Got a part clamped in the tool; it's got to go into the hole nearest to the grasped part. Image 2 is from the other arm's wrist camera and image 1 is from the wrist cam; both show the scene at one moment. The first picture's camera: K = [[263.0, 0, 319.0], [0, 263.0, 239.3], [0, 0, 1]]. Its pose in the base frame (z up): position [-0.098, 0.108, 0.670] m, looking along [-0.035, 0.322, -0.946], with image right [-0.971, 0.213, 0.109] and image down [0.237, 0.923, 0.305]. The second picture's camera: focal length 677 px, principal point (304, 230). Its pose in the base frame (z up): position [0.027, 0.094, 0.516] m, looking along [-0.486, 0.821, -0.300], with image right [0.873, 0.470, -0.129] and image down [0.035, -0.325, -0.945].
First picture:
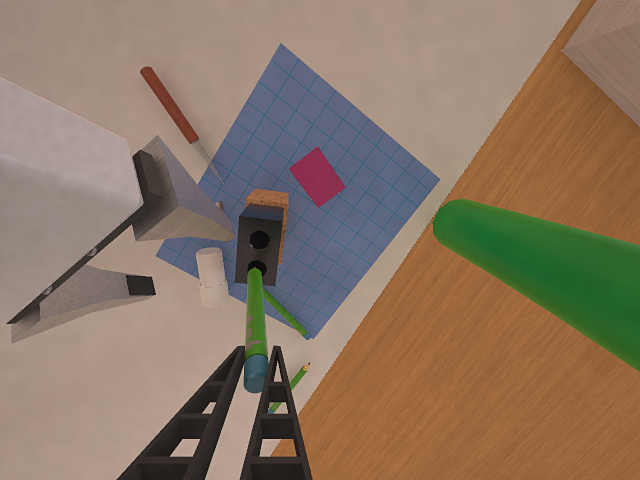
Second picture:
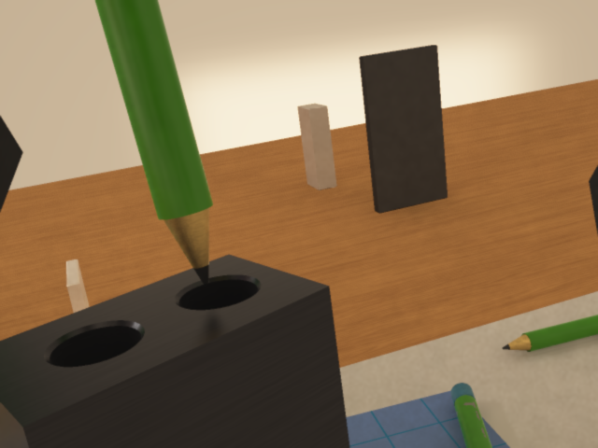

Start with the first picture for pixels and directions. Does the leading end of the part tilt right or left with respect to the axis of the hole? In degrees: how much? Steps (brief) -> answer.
Leading end at (254, 267)
50 mm back along its center line: (255, 298)
If it were straight, that would be at (244, 299)
The difference has a component of 9.9 px right
At about 1.64 px/mm, that's 9.9 / 1.64 = 6.0 mm
Its rear end leans asin(6.0 / 50) = 7° that way, so its leading end points left
Final answer: left, 7°
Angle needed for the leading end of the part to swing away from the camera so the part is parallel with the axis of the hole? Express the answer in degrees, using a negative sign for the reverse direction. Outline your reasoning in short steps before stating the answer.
If it were straight, the part would be seen about 25° from end-on
It's seen about 23° from end-on
Its rear end leans 25 - 23 = 2° towards the camera, so its leading end points away from the camera
Final answer: -2
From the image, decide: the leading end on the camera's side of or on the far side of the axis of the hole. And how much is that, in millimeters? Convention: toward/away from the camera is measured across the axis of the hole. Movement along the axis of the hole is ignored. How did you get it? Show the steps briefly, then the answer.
The first picture: leading end at (254, 267), hole at (256, 269)
The second picture: leading end at (205, 283), hole at (217, 291)
Let g be the gap along the axis, d the offset away from the first picture's camera, and s the offset to the right in the first picture
s ≈ -2.2 mm
In the first picture it looks -1.2 mm out along the axis: 0.42 g + 0.91 d + 0.01 s = -1.2
In the second picture it looks 1.9 mm out along the axis: 0.93 g + 0.12 d + 0.34 s = 1.9
Solving: g = 3.2 mm, d = -2.8 mm
Final answer: camera's side, 2.8 mm
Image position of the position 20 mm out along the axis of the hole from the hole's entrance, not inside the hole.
(253, 280)
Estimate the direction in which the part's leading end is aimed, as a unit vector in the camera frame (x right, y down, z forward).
[-0.24, -0.29, 0.93]
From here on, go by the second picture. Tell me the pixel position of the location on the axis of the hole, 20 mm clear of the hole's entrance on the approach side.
(199, 191)
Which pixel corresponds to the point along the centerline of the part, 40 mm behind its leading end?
(145, 67)
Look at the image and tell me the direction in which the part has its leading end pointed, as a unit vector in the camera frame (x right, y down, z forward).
[0.23, 0.95, 0.22]
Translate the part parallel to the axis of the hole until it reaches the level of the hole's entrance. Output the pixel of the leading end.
(208, 299)
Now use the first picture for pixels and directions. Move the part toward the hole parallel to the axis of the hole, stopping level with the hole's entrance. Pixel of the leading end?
(255, 265)
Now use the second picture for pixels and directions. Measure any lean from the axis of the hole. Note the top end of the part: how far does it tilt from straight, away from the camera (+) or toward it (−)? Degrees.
6°
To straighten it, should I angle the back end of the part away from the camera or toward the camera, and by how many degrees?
Toward the camera, 6 degrees
